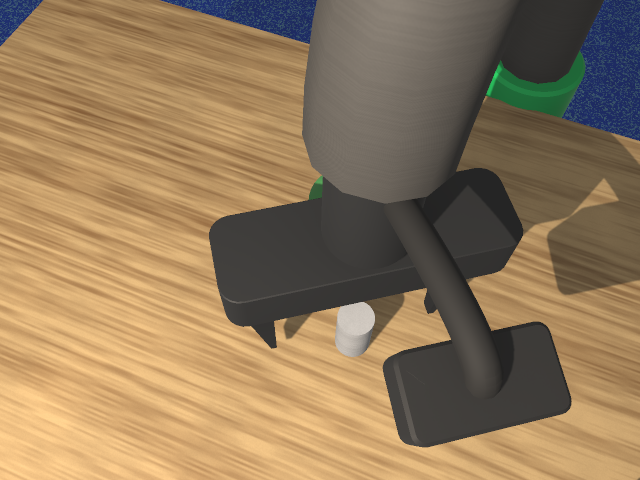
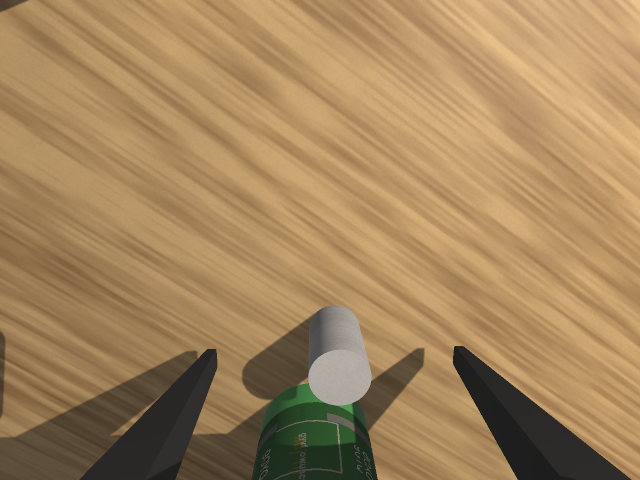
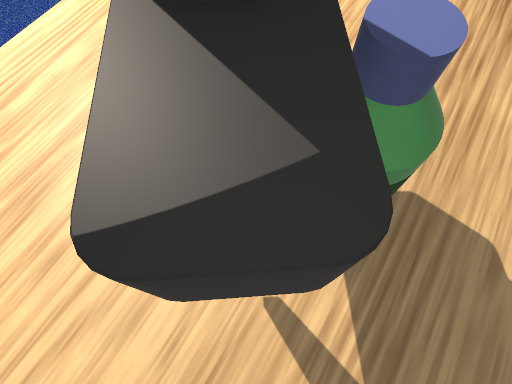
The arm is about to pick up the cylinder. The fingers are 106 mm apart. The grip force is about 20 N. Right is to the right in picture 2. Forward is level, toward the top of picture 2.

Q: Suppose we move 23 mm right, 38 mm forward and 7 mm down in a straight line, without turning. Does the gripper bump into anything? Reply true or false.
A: false
